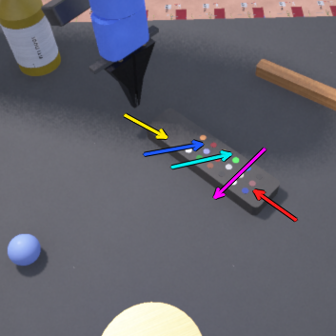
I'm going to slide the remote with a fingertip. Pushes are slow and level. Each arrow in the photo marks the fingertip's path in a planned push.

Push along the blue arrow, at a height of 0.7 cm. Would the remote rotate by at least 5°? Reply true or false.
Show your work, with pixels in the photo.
The push goes from (144, 154) to (201, 144).
In the photo, it goes mostly right.
The center of mass is at (209, 158).
The push's line passes above the center of mass.
Pushing right, above the center of mass, turns it clockwise.
Answer: true
